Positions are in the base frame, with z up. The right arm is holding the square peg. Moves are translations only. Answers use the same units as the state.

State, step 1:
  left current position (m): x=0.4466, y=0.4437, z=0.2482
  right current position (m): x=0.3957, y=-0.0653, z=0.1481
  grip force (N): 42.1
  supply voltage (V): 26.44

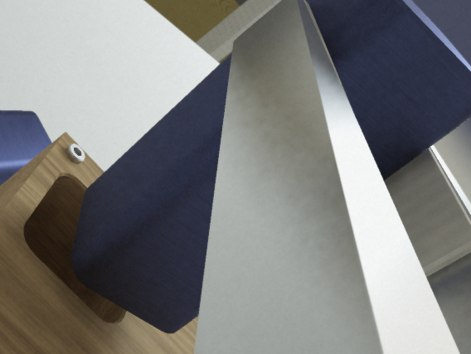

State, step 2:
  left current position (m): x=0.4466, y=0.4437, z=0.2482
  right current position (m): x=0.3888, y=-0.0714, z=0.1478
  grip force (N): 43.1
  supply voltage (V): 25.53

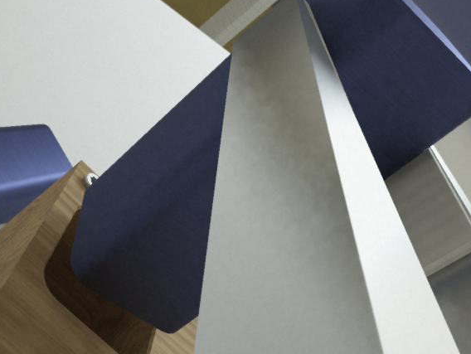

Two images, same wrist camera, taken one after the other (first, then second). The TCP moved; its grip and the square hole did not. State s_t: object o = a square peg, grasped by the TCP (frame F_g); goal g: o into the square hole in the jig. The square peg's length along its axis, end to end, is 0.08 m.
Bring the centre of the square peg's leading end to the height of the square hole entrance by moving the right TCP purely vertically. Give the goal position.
x=0.3888, y=-0.0714, z=0.1403
